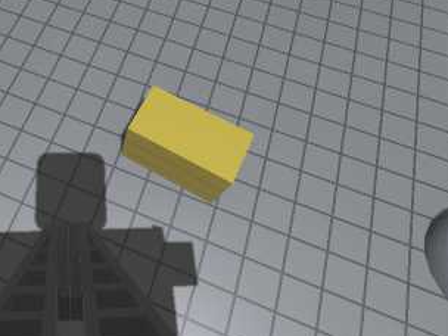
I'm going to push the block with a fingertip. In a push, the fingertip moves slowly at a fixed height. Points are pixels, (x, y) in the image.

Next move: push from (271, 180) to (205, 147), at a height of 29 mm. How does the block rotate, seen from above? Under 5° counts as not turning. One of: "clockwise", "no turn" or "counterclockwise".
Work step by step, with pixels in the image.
In the image, it goes mostly left.
The center of mass is at (182, 145). Projected to the push's height, it's at (186, 138).
The push's line passes through the center of mass.
Pushing left, through the center of mass, slides it with almost no turn.
Answer: no turn
